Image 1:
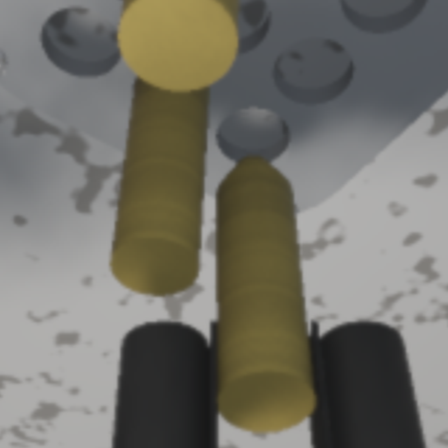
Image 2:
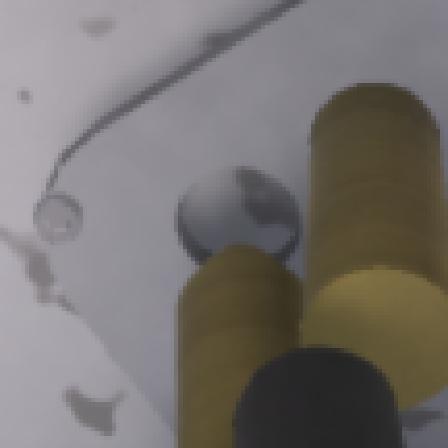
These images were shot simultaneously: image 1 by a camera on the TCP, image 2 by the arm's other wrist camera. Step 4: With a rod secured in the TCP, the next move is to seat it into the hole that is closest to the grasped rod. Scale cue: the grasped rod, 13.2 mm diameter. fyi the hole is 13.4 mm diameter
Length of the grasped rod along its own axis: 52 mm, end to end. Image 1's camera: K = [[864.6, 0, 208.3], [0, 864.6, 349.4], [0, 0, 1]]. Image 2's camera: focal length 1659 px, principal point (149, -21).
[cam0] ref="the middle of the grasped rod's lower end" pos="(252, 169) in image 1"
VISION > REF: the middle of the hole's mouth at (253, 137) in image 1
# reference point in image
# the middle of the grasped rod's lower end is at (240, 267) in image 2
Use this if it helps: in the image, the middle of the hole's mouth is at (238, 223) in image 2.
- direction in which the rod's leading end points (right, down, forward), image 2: [0.01, -0.39, 0.92]
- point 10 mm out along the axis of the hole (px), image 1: (252, 176)

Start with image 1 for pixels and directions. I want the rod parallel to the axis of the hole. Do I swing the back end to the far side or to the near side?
far side

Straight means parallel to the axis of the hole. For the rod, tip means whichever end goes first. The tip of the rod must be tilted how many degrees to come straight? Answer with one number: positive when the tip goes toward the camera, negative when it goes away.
+7°
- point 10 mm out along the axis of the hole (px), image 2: (232, 268)
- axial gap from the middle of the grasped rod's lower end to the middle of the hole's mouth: 9.2 mm
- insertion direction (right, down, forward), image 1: [0.04, -0.82, 0.57]
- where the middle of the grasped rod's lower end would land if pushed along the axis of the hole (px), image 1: (253, 134)
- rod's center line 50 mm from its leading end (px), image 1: (265, 390)

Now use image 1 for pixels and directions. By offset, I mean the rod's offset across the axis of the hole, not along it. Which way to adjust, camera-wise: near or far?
Far.

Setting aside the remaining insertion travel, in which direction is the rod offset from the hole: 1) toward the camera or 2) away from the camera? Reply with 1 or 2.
1

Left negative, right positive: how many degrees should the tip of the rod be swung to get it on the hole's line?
2°
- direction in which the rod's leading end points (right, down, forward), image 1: [0.00, -0.74, 0.67]
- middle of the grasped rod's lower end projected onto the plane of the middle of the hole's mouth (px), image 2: (245, 226)
